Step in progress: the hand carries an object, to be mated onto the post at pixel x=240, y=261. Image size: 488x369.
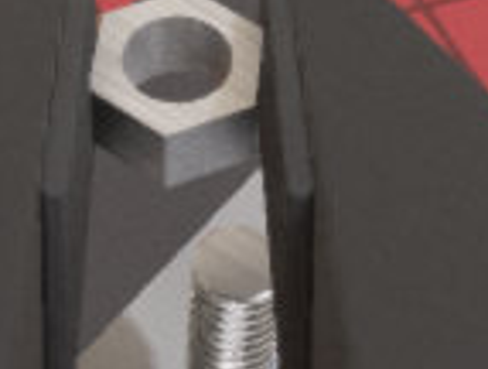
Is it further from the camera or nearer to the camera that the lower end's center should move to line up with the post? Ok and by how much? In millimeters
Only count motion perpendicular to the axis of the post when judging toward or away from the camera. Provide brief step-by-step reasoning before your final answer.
Lower end at (177, 114), post at (240, 261)
Gap along the axis ≈ 10.2 mm
Pushed straight on, it lands at (170, 228)
Its miss has a component of 26.9 px further from the camera
Scale that way ≈ 12.96 px/mm
Offset = 26.9 / 12.96 = 2.1 mm
Answer: nearer, 2.1 mm
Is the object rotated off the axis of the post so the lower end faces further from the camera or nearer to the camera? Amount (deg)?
further, 5°
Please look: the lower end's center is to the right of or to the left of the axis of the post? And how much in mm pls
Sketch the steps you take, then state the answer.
Lower end at (177, 114), post at (240, 261)
Gap along the axis ≈ 10.2 mm
Pushed straight on, it lands at (170, 228)
Its miss has a component of 72.4 px to the left
Scale that way ≈ 16.05 px/mm
Offset = 72.4 / 16.05 = 4.5 mm
Answer: left, 4.5 mm
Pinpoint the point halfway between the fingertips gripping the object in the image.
(177, 26)
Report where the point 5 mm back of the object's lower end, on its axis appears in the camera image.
(177, 59)
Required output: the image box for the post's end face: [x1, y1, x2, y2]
[193, 223, 286, 300]
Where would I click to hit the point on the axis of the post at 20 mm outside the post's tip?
(262, 25)
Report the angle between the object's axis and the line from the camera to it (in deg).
38°
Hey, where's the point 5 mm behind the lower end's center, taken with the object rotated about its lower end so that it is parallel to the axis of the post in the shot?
(180, 54)
